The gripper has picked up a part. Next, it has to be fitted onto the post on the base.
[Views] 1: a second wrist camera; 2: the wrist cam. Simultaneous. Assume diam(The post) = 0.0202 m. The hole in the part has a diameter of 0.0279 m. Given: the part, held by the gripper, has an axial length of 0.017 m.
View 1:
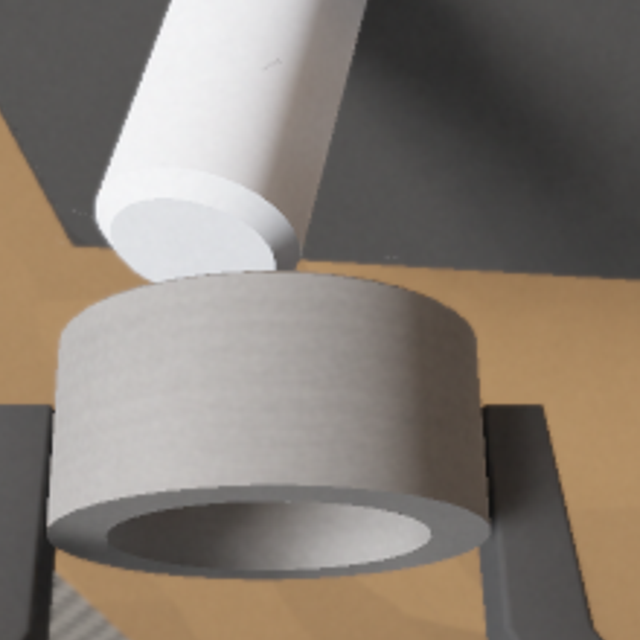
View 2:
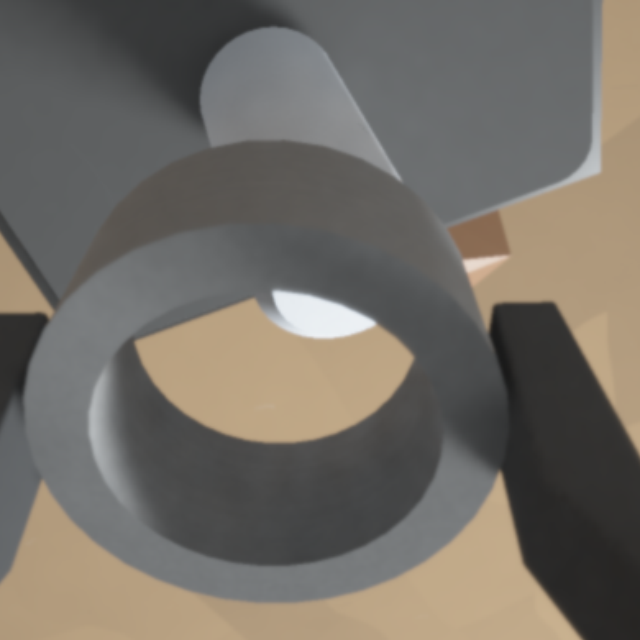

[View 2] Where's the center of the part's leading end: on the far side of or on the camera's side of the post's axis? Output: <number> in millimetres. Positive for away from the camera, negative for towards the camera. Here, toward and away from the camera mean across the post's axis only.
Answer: -3.6
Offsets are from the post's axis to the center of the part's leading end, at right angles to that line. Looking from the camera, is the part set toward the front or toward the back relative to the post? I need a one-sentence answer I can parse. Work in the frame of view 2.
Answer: It is set toward the front.
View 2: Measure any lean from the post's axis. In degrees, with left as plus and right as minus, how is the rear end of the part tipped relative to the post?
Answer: +10°
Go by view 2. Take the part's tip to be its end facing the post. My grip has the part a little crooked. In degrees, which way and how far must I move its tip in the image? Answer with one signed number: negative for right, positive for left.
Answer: 10°
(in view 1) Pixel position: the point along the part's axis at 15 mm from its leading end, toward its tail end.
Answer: (269, 513)
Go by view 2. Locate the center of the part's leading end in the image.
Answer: (275, 331)
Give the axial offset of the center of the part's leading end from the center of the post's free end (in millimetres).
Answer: 8.0 mm
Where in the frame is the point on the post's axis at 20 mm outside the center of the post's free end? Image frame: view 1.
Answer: (132, 437)
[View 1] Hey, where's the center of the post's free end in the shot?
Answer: (192, 251)
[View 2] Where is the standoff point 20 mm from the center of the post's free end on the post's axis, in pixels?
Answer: (404, 413)
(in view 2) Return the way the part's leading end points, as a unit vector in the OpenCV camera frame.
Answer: [0.02, -0.57, 0.82]
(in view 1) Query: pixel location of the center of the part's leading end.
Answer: (268, 349)
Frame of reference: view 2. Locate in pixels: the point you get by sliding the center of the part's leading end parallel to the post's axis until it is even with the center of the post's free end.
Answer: (260, 281)
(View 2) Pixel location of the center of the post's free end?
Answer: (346, 278)
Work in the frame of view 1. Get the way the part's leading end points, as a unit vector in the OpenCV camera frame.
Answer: [-0.01, -0.90, 0.43]
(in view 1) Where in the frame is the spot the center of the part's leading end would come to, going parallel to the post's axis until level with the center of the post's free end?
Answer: (287, 278)
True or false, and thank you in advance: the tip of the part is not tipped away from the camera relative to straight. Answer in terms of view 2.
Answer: False
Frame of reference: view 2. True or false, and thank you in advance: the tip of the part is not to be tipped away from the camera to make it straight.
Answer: True
